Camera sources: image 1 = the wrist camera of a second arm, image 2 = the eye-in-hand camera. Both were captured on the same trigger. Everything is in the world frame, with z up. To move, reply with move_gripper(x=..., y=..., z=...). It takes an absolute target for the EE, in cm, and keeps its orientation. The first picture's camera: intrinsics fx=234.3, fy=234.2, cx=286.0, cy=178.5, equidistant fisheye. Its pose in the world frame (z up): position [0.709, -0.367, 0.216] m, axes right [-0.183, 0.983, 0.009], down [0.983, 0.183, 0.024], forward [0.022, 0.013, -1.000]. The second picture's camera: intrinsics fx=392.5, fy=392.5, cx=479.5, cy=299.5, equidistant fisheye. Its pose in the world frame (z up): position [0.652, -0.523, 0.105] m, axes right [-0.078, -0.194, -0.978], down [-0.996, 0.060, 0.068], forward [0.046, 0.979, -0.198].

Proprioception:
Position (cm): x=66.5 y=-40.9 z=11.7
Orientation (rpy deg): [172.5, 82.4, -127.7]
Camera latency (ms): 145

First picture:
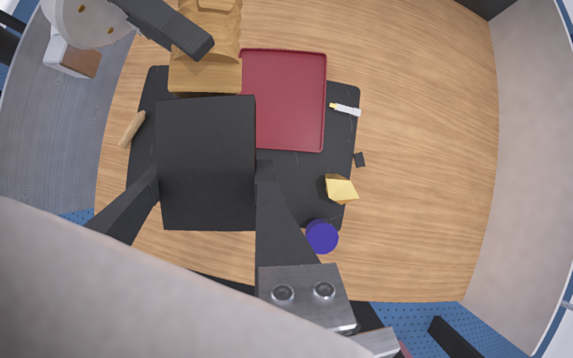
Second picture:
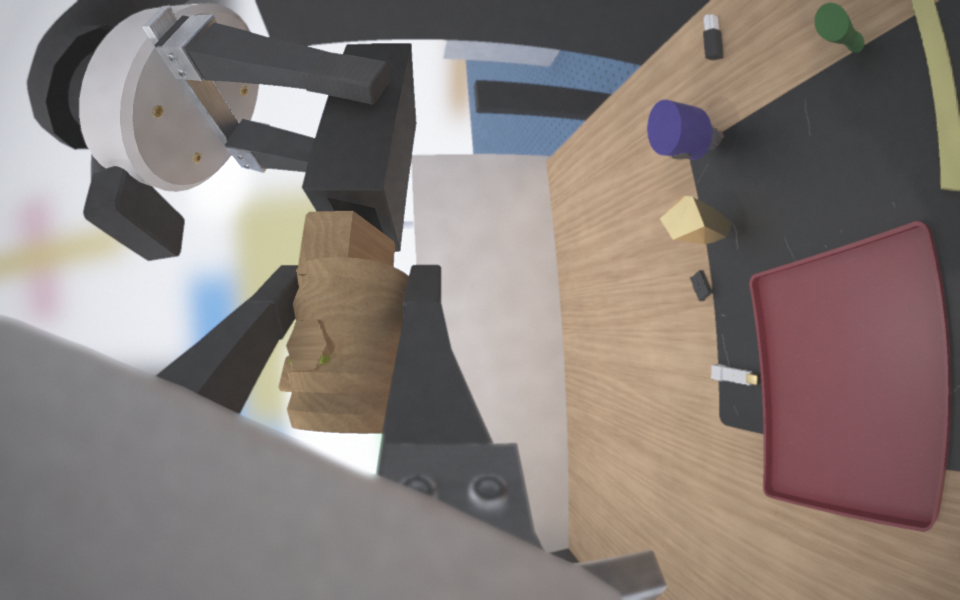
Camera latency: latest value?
145 ms
